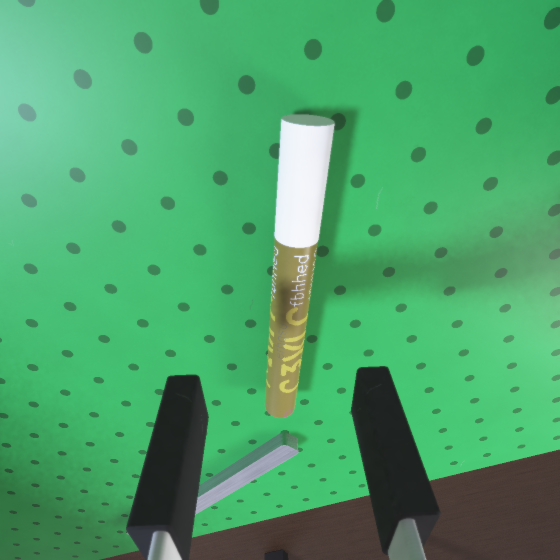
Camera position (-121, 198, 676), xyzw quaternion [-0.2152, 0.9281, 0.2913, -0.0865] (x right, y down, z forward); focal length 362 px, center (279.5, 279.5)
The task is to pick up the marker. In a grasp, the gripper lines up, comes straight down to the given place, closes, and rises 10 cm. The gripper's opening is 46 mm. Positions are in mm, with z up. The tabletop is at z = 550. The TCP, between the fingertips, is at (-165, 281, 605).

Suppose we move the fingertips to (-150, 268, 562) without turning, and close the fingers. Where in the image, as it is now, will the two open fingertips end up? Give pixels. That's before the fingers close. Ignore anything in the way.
(193, 272) and (315, 267)

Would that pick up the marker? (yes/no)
no

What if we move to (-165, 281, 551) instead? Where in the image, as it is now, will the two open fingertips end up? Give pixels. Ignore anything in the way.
(221, 292) and (328, 288)

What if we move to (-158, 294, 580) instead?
(183, 358) and (305, 353)

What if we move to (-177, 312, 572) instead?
(215, 382) and (320, 377)

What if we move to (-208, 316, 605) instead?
(279, 477) and (395, 471)

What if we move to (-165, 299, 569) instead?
(201, 349) and (311, 344)

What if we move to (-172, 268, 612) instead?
(240, 398) and (403, 391)
